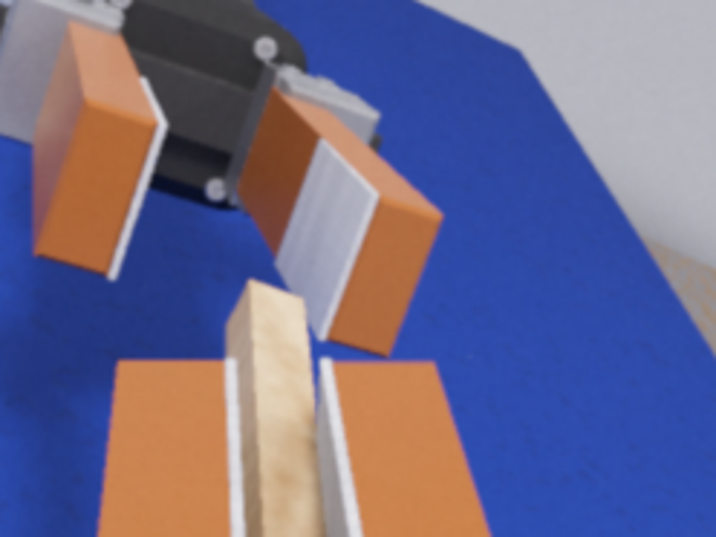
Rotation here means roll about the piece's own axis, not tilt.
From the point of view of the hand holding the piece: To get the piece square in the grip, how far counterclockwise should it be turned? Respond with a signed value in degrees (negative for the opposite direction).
+23
